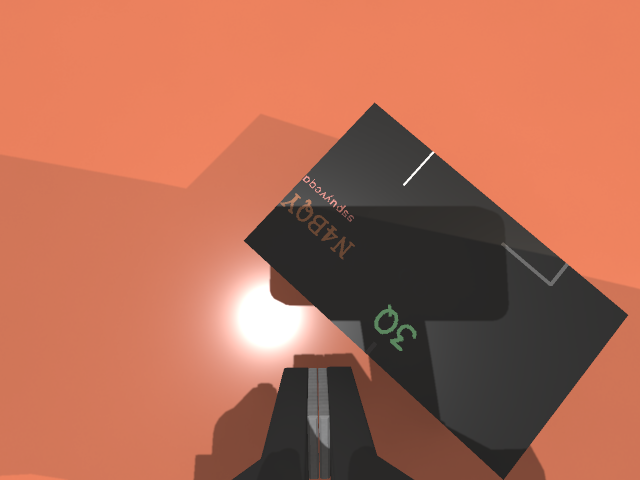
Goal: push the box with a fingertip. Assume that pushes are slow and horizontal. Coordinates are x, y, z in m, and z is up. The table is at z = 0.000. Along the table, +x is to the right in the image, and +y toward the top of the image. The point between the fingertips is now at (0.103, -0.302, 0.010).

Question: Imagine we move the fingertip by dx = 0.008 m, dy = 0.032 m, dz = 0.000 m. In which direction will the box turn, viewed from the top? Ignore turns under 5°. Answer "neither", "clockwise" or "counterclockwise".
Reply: clockwise

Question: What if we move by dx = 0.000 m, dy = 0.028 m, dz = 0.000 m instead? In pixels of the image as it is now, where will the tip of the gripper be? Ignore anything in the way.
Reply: (318, 291)

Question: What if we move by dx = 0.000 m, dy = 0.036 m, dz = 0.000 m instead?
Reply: (318, 261)

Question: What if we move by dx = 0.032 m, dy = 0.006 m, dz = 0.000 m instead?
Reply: (433, 370)

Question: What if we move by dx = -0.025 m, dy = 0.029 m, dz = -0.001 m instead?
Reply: (229, 286)
